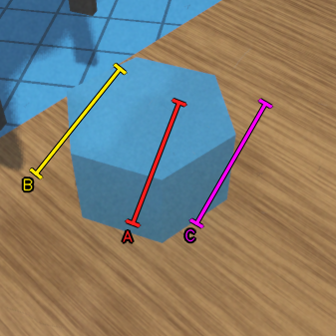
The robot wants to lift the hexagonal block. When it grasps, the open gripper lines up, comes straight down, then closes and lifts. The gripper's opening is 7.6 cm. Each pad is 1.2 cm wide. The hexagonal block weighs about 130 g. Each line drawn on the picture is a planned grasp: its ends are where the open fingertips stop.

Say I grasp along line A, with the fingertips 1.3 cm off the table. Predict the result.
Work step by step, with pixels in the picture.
Open fingertips: (132, 223) and (179, 102)
Way in: clear.
The fingers overlap it by 2.7 cm from their tips.
Width at the pads: 6.5 cm
Once gripped, the pads press on it about 5° from head-on.
Weight: about 130 g
Center of mass: (148, 146), 0.4 cm horizontally from the middle of where it's gripped
The pads can hold that.
Answer: It's held firmly, and lifts cleanly.
